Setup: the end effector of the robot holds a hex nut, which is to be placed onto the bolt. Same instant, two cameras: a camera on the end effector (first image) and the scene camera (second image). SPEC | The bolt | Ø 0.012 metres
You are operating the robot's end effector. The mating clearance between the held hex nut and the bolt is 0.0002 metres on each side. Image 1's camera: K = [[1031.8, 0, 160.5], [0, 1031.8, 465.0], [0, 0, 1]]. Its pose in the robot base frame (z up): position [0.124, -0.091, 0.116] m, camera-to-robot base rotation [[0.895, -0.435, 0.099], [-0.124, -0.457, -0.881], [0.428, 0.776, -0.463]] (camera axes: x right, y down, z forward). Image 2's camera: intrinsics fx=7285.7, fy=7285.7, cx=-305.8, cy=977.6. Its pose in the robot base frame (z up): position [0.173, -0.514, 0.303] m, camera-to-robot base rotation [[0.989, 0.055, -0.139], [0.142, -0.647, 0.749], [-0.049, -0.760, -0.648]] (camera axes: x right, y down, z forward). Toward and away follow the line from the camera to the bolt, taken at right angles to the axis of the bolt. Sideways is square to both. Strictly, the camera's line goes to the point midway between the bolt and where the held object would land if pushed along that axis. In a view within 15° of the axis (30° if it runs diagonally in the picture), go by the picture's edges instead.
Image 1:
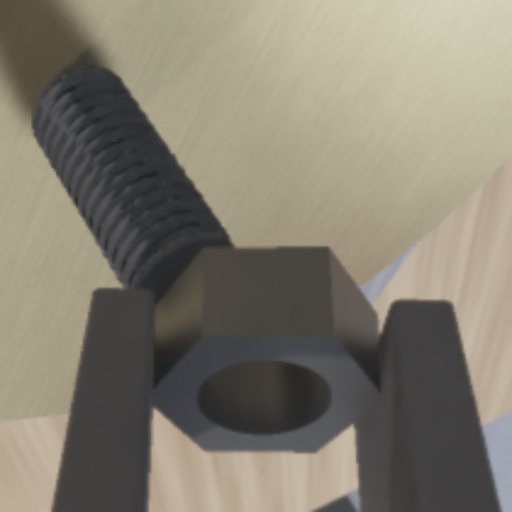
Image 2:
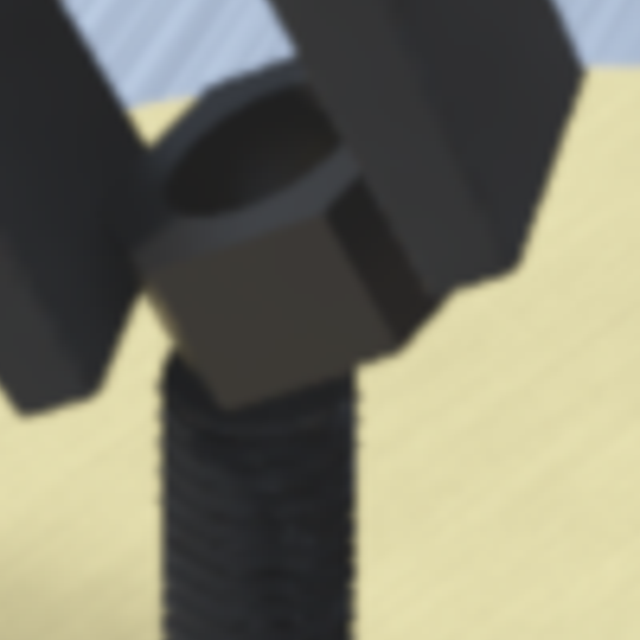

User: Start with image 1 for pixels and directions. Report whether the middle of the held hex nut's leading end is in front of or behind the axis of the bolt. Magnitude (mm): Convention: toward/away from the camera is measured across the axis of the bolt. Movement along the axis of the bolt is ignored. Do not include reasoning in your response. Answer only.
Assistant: behind, 2 mm

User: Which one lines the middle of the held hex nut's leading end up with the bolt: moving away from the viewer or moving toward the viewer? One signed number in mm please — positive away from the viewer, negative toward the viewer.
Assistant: -2

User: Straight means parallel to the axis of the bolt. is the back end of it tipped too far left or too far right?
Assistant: left

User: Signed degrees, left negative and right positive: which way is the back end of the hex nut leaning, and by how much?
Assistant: -25°

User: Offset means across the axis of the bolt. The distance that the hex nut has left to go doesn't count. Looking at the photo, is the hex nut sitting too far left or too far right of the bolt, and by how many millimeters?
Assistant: Too far right, 4 mm

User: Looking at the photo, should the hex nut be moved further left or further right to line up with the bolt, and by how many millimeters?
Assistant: Further left, 4 mm
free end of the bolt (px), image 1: [187, 281]
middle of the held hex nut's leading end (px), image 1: [262, 312]
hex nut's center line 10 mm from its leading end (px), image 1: [264, 397]
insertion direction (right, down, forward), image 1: [-0.43, -0.78, 0.46]
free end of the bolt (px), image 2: [258, 368]
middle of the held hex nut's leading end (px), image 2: [343, 288]
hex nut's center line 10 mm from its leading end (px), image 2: [263, 150]
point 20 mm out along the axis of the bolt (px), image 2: [259, 76]
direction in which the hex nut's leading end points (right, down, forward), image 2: [0.49, 0.73, 0.48]
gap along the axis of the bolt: 6 mm
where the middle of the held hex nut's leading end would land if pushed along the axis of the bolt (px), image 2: [342, 381]
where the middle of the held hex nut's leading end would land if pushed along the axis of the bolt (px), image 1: [232, 266]

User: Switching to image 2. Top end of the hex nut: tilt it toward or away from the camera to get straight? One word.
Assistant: toward

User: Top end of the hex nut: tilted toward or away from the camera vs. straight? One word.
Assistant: away
